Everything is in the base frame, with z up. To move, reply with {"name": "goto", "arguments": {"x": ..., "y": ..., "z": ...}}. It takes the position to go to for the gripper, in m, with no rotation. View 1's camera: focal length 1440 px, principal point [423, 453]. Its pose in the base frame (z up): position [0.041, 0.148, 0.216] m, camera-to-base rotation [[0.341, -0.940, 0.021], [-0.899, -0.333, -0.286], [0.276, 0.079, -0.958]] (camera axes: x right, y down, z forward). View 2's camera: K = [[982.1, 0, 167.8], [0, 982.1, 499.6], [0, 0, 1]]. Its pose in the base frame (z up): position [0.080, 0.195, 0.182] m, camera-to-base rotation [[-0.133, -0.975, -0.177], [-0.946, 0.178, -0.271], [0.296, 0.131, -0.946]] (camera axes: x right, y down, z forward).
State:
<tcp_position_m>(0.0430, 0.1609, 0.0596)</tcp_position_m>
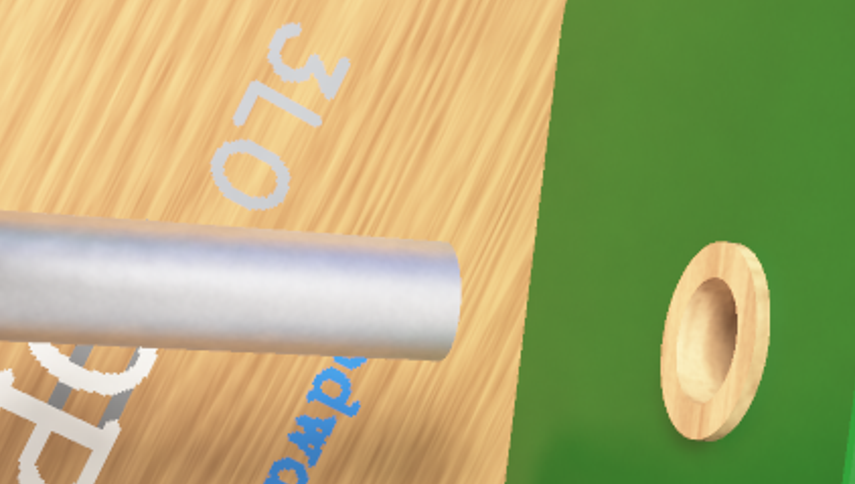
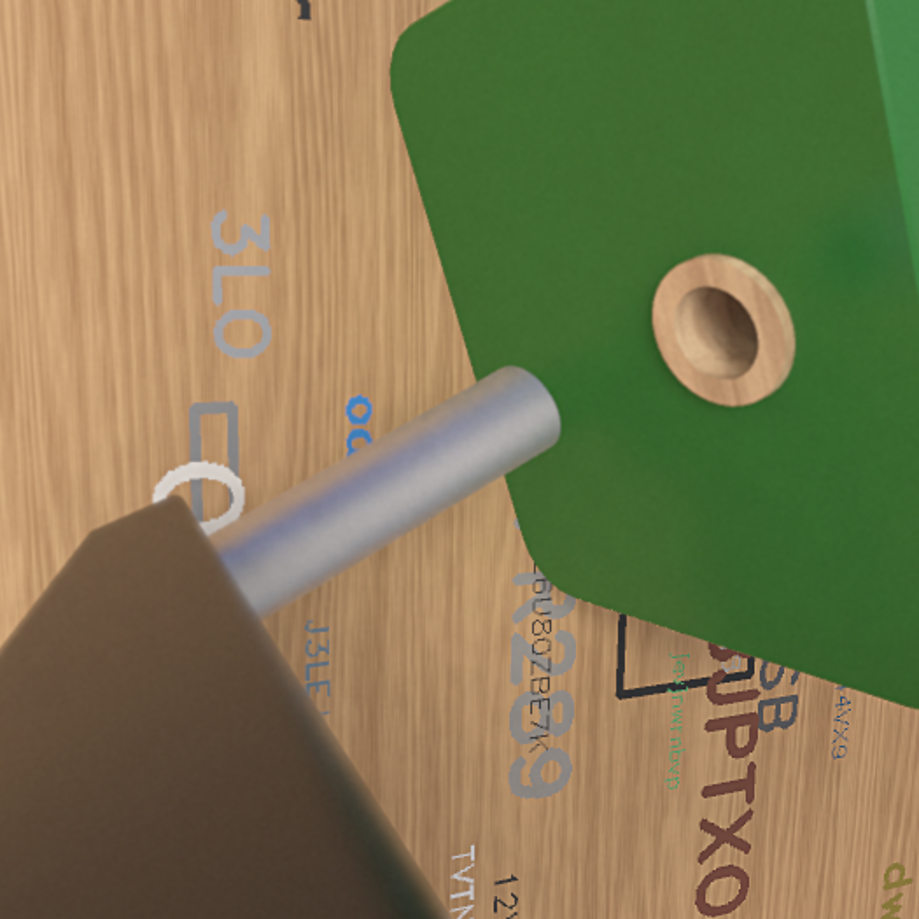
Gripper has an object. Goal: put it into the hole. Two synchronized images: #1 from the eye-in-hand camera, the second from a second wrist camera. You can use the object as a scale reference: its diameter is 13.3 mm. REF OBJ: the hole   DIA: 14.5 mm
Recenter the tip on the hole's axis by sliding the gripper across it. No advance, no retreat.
{"name": "goto", "arguments": {"x": 0.0424, "y": 0.1608, "z": 0.0644}}
